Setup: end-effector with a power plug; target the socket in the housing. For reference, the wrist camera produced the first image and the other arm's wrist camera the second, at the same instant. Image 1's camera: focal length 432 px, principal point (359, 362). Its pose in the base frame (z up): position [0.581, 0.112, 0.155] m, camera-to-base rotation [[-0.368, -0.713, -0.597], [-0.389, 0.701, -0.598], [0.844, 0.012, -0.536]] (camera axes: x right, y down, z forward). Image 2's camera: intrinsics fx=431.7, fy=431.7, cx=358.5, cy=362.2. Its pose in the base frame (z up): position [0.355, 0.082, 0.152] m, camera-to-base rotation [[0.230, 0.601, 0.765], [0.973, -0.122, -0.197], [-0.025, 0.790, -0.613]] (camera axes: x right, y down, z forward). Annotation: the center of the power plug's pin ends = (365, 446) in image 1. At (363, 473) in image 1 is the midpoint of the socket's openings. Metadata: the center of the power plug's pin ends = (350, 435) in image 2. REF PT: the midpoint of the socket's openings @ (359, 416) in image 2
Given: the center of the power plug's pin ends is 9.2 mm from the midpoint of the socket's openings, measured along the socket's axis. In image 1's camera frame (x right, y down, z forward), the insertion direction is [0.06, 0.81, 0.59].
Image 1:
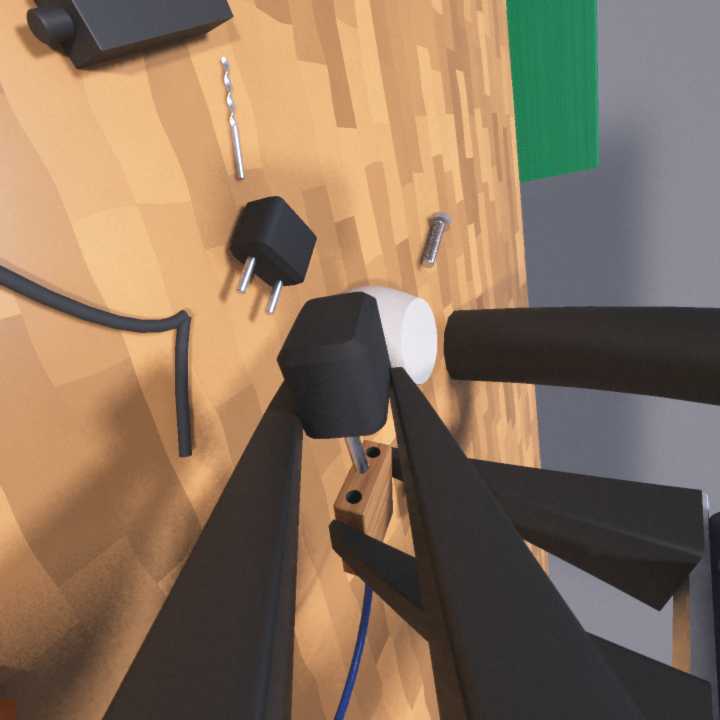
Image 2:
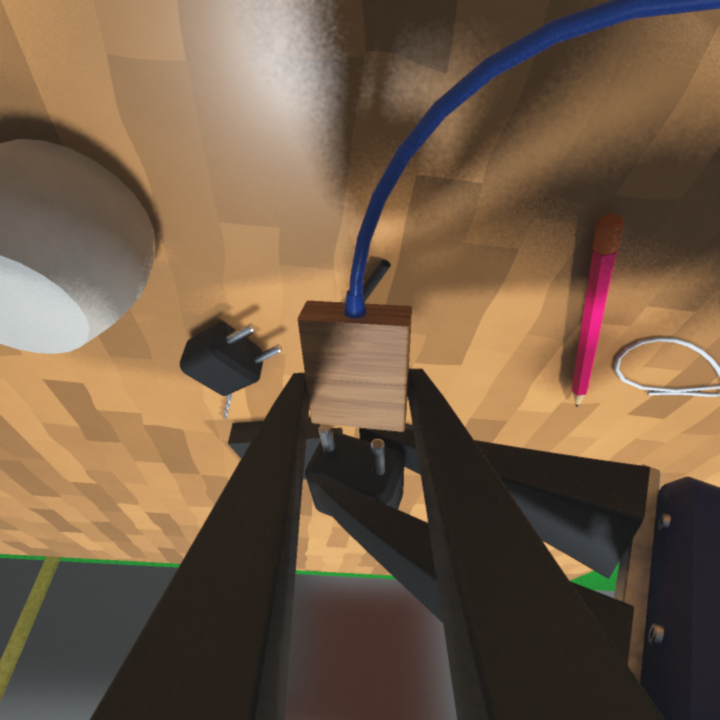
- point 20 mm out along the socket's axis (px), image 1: (360, 429)
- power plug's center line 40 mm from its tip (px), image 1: (333, 341)
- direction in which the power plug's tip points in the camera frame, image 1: [0.22, 0.82, 0.53]
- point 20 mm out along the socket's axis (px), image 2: (361, 458)
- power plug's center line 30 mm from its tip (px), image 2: (356, 479)
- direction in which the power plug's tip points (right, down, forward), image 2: [-0.06, -0.68, -0.73]
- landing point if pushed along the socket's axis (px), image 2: (349, 415)
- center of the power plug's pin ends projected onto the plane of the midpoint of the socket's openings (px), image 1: (367, 465)

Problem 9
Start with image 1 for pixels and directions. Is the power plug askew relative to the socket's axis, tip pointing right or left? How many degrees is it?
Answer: right, 9 degrees

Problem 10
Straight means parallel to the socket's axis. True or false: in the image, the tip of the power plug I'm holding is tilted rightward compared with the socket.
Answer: True

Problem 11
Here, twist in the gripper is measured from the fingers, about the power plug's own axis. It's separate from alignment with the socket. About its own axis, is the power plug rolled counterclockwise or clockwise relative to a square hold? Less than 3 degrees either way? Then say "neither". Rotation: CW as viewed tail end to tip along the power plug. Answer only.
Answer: clockwise

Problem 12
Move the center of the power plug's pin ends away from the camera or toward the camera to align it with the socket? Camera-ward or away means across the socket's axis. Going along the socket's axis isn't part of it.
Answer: toward

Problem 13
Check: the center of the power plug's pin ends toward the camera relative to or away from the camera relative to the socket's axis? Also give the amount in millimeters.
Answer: away, 3.0 mm

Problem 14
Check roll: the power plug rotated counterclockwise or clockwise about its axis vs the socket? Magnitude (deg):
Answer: counterclockwise, 13 degrees

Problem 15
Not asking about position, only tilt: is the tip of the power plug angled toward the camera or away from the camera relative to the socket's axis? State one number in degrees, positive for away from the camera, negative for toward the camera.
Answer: -4

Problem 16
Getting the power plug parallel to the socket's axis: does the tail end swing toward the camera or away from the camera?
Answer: toward

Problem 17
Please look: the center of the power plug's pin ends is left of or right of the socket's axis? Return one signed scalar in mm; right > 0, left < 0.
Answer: 1.2
